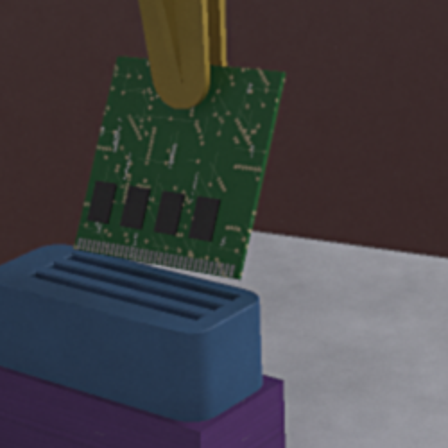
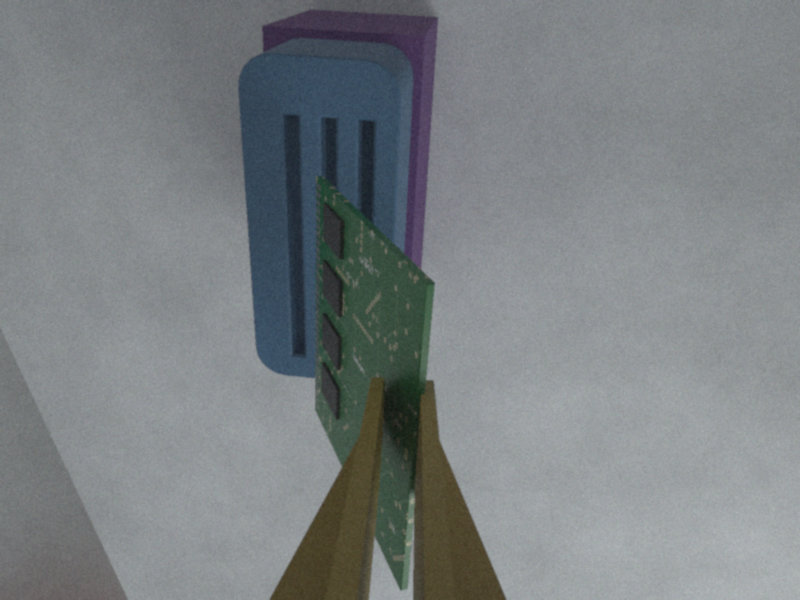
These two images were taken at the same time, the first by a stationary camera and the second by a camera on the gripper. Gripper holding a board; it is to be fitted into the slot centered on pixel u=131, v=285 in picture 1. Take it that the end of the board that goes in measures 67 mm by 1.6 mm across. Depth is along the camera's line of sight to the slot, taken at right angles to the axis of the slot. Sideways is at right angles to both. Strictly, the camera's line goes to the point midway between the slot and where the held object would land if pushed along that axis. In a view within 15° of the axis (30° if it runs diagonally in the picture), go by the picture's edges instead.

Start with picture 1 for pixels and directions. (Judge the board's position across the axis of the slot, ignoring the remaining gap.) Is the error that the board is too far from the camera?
No

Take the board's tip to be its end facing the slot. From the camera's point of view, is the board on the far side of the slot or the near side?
The near side

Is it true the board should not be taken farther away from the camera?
No

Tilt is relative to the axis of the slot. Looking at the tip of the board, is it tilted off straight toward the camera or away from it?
Toward

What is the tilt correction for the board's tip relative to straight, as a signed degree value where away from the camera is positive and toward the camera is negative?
+24°

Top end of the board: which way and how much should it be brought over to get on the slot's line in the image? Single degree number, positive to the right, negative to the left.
-15°

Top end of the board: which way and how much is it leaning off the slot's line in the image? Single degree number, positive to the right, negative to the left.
15°

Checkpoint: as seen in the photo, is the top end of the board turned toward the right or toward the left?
right

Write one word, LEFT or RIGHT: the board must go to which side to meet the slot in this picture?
LEFT

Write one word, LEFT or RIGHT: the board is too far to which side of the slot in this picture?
RIGHT

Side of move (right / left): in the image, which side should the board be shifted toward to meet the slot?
Left
